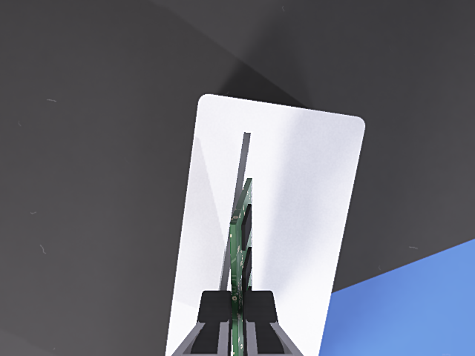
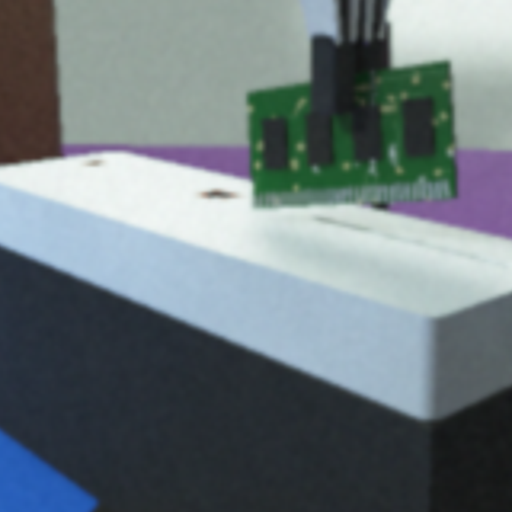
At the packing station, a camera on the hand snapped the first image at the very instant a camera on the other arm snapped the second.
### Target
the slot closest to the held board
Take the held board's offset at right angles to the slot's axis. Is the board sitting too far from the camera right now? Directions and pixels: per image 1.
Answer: Yes
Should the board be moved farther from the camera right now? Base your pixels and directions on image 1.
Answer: No
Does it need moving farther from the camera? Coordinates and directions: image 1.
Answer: No.
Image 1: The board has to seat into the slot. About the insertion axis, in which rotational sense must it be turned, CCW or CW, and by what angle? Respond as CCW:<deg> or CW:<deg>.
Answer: CW:9
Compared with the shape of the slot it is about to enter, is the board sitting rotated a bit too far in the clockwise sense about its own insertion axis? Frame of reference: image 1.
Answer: No
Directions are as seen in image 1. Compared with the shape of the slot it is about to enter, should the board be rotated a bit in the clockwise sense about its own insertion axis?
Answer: Yes
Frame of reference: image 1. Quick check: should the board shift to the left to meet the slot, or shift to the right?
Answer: It should shift to the left.
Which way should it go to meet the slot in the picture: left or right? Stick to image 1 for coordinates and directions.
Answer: Left
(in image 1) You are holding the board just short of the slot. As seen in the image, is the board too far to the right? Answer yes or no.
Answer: Yes
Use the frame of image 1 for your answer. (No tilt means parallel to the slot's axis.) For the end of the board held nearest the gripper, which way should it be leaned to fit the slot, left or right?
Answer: right
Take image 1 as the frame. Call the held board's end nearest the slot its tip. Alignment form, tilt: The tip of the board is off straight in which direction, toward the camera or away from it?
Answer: The tip is off straight by 10° toward the camera.
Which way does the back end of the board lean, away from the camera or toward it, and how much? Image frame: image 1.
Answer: Away from the camera, 10 degrees.
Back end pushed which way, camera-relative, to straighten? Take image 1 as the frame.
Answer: Toward the camera.
